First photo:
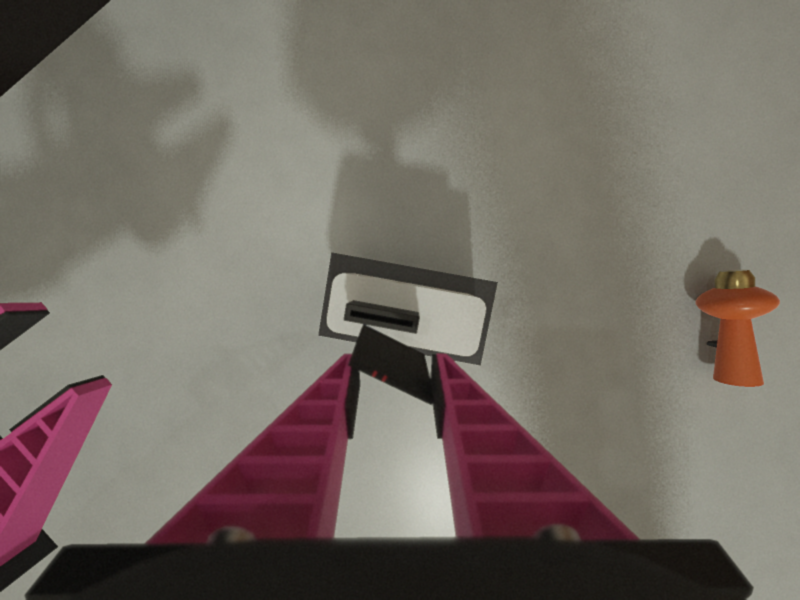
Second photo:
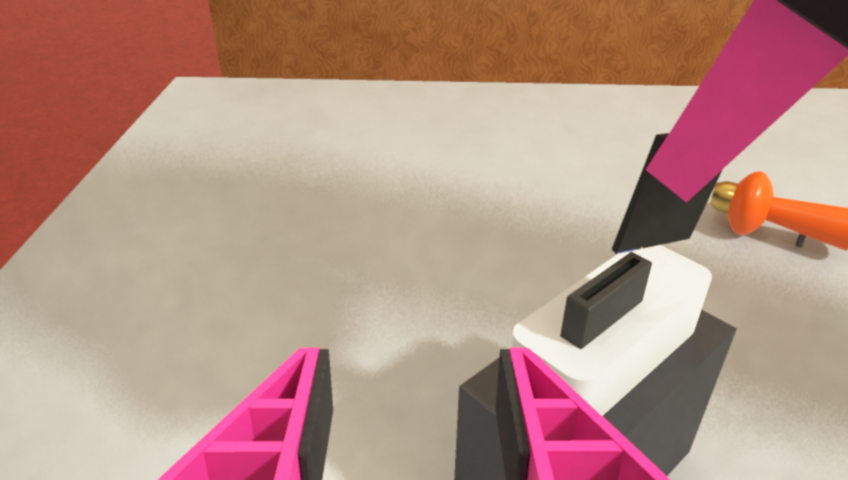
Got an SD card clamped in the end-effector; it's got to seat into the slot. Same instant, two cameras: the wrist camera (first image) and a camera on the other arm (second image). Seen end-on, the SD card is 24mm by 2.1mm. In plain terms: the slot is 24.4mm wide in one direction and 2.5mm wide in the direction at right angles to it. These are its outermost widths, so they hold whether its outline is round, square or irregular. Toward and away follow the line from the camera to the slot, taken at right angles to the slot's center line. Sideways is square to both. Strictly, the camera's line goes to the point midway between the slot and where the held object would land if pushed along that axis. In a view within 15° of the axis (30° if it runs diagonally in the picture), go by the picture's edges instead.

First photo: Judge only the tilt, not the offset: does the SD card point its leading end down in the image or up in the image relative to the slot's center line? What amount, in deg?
up, 6.9°

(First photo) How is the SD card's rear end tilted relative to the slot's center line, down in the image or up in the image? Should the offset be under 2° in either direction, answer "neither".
down

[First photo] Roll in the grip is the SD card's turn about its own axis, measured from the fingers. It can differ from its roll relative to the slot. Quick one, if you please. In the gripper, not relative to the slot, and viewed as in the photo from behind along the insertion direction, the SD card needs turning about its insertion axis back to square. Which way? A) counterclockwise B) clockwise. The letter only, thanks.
A

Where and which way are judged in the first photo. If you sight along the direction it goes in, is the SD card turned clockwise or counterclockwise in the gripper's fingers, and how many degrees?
Clockwise, 27.4 degrees

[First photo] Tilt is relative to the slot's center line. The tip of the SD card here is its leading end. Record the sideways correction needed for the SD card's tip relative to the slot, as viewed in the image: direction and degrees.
Right, 3.0°

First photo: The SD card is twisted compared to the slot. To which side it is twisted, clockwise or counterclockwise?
Clockwise

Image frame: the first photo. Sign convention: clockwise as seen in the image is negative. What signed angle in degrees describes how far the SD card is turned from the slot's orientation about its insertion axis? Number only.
-17.7

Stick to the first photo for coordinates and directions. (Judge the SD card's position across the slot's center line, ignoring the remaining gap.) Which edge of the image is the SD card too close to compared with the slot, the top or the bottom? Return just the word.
bottom

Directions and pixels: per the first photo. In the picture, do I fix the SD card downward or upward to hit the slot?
Fix it upward in the picture.
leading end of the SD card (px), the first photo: (393, 341)
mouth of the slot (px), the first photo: (381, 318)
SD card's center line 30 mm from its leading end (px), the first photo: (392, 379)
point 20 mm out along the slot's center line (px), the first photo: (375, 327)
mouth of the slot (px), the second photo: (611, 278)
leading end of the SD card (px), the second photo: (651, 244)
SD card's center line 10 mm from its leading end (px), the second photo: (665, 212)
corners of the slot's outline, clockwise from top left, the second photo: (578, 296), (633, 257), (641, 261), (587, 301)
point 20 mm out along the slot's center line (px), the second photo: (625, 213)
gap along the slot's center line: 10.8 mm
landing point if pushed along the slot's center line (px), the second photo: (642, 278)
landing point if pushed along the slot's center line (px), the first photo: (394, 335)

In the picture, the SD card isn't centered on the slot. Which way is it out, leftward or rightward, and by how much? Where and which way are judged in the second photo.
Rightward, 7.6 mm

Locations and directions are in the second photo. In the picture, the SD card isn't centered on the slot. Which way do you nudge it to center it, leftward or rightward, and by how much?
Leftward, 7.6 mm
